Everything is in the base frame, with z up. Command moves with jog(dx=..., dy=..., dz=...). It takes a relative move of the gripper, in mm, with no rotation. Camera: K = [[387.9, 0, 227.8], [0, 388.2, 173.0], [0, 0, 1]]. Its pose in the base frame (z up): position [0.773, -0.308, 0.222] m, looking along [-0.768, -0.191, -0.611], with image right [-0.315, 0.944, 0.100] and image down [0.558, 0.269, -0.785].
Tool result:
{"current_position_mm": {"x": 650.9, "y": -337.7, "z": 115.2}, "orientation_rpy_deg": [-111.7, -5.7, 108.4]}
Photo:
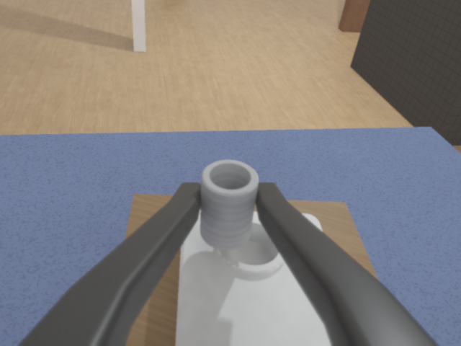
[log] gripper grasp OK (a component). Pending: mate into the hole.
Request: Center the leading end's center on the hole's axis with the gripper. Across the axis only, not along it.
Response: jog(dx=-4.2, dy=11.9, dz=0.0)
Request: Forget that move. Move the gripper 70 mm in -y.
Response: jog(dx=0.0, dy=-70.0, dz=0.0)
